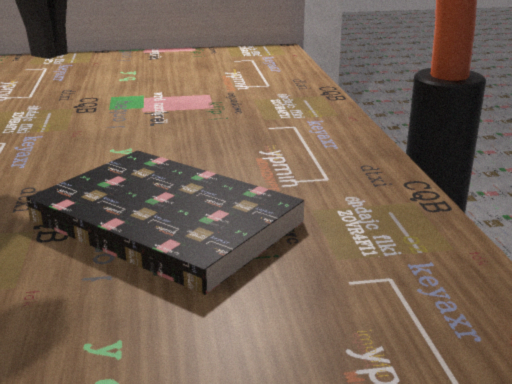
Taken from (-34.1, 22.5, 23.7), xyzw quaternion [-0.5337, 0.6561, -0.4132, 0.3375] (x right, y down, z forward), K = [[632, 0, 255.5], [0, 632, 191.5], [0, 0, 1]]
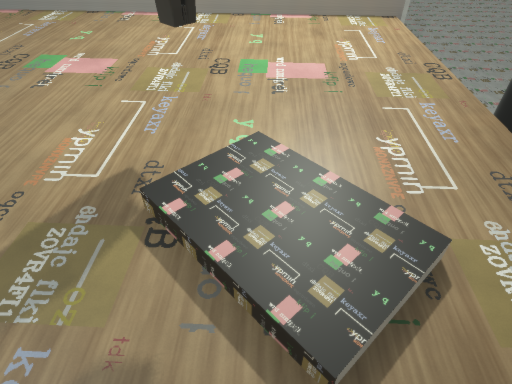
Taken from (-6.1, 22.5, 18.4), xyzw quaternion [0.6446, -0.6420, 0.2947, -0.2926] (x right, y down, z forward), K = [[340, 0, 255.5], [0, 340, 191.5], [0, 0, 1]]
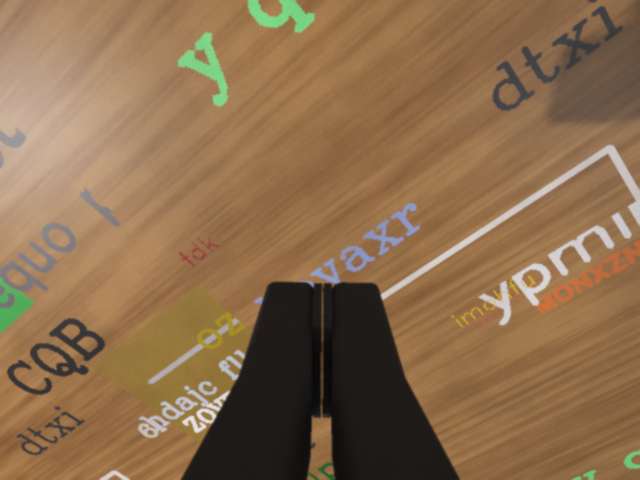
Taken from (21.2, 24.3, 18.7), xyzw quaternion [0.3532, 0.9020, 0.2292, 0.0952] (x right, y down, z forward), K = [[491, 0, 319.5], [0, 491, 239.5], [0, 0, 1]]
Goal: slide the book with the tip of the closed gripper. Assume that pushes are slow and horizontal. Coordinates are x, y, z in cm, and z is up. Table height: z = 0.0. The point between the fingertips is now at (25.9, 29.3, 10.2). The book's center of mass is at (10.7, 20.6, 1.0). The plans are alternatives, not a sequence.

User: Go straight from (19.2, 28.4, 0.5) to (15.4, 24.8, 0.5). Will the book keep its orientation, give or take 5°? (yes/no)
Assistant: yes

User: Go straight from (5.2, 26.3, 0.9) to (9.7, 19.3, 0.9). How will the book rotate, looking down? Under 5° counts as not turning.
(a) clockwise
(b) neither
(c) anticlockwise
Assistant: c

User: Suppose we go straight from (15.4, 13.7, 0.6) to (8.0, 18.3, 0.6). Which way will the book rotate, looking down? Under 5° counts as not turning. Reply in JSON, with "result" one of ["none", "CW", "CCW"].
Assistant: {"result": "CW"}

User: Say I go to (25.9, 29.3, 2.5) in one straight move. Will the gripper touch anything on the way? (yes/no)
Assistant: no

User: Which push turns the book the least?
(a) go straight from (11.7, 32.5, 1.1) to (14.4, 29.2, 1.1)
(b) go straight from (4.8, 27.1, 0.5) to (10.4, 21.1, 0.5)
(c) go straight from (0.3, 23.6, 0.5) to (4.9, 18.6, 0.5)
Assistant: (b)

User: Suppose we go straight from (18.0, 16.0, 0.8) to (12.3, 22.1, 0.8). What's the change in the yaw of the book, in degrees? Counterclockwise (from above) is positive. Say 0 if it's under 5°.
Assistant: 19

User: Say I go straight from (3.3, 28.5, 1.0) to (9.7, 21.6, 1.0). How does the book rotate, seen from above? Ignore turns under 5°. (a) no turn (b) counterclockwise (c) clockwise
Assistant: a

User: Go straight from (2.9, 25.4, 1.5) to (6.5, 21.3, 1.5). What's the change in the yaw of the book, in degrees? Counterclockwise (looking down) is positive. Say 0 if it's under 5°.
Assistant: 11

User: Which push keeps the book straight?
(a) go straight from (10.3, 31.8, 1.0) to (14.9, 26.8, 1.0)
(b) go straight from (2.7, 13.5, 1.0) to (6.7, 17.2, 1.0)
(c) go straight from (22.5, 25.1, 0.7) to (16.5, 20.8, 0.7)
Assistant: (b)
